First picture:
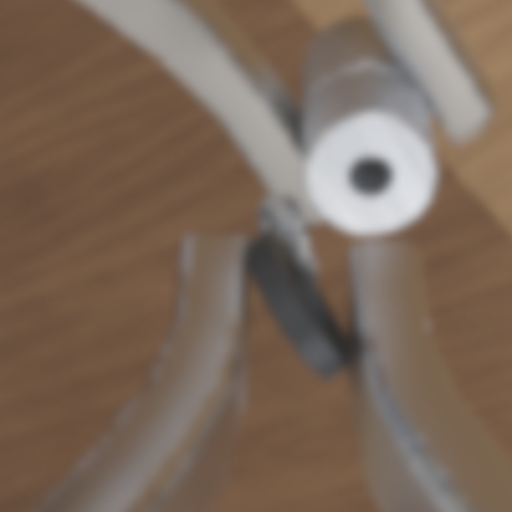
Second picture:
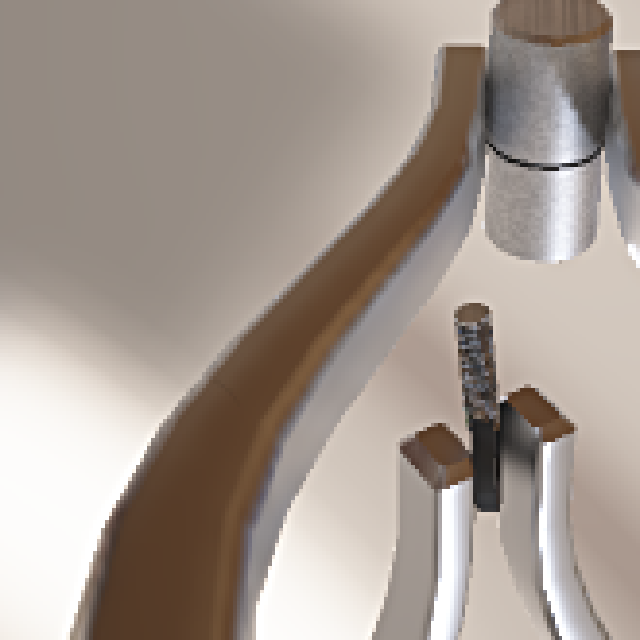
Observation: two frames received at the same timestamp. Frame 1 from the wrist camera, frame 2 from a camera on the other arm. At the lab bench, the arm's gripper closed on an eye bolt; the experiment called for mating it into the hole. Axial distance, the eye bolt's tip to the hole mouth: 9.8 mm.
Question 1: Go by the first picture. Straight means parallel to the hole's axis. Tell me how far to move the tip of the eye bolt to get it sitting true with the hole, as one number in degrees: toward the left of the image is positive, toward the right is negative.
-5°

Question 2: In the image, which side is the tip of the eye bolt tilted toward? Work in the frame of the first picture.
Left

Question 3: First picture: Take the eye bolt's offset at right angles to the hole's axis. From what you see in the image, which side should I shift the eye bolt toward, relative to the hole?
The right

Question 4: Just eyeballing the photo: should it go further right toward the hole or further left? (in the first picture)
It should go further right.

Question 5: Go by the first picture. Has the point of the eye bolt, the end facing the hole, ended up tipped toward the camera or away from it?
Away from it
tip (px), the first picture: [279, 213]
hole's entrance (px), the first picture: [370, 176]
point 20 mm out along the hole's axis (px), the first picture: [377, 257]
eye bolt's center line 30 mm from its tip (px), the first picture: [303, 331]
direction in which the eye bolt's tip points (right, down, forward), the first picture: [-0.09, -0.39, 0.92]
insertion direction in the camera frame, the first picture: [-0.01, -0.46, 0.89]
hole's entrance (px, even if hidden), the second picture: [540, 230]
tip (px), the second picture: [472, 312]
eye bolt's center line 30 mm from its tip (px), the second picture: [490, 486]
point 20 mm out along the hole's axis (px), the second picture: [534, 350]
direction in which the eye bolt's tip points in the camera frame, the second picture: [-0.07, -0.90, -0.44]
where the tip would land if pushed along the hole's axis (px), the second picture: [473, 252]
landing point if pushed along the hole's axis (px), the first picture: [279, 175]
